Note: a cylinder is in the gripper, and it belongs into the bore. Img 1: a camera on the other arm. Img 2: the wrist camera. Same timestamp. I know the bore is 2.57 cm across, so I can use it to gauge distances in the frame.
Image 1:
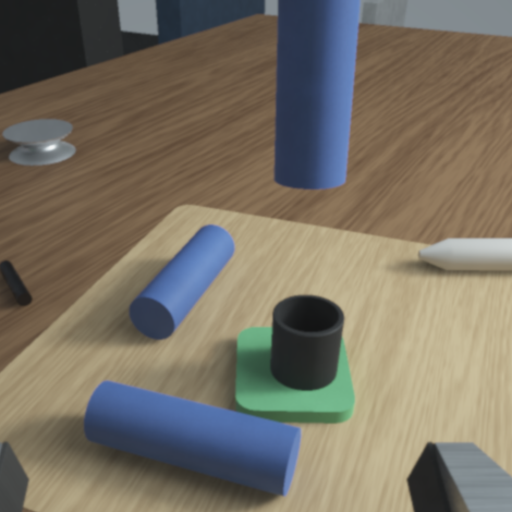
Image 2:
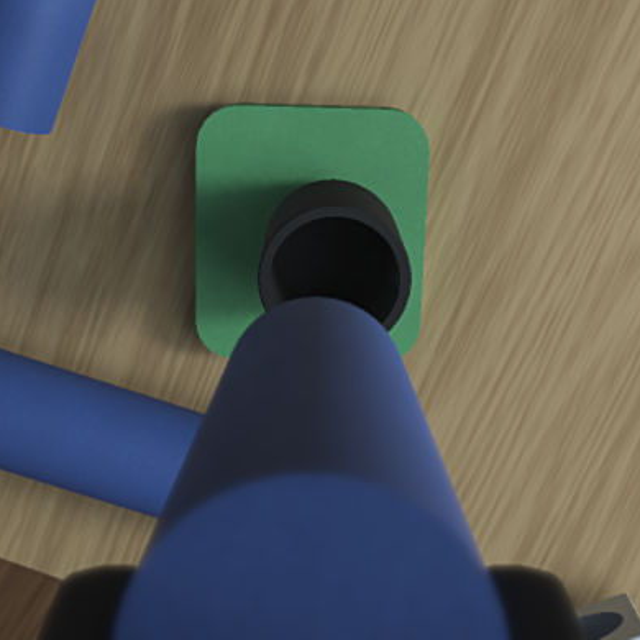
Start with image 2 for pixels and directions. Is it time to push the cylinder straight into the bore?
Not yet. Tilt the cylinder's back end 8° down in the image, pivoting on its tip. Shift the cylinder 4.0 mm right. Then push it straight in.
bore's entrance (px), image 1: [308, 313]
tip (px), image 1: [309, 179]
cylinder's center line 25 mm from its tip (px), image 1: [313, 106]
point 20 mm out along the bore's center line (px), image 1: [312, 273]
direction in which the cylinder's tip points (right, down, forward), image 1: [0.03, 0.87, 0.49]
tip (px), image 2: [315, 387]
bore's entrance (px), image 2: [334, 280]
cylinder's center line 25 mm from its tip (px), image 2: [314, 435]
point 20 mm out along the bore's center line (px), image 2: [337, 309]
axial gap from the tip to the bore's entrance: 59.7 mm
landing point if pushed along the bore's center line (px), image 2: [314, 279]
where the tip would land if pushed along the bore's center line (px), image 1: [298, 313]
